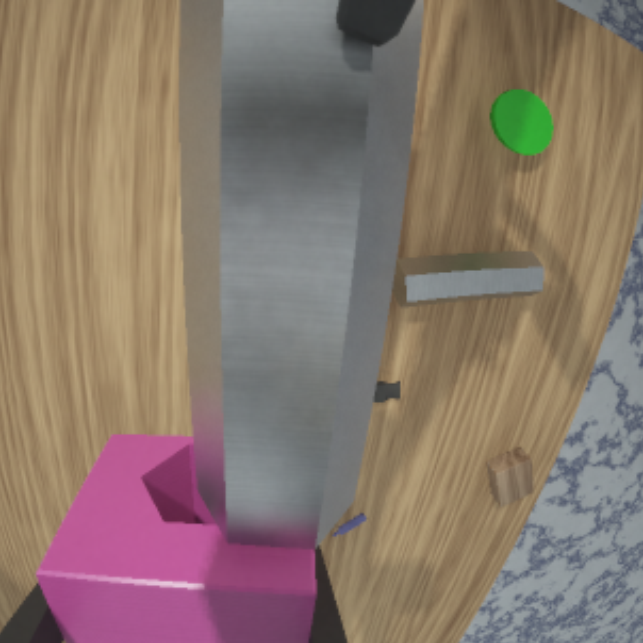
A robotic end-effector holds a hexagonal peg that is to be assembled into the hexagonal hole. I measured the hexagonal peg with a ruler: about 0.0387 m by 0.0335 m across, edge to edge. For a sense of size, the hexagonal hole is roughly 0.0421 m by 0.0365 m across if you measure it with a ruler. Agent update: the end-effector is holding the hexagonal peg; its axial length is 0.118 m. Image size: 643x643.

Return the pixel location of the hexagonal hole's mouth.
(215, 480)

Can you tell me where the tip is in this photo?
(275, 495)

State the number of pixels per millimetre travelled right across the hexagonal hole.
3.7

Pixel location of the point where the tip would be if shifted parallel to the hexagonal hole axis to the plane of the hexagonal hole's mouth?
(274, 509)

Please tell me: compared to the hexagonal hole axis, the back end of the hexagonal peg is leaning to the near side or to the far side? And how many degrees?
4.6 degrees to the near side

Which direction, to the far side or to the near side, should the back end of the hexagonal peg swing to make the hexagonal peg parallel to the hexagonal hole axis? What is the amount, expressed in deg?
4.6 degrees to the far side

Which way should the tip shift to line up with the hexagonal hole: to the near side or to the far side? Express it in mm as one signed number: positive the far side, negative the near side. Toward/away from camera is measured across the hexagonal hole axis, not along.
12.3

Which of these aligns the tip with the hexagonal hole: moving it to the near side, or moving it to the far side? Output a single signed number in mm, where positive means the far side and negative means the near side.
12.3

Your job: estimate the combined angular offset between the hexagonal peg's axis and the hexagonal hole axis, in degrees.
4.6
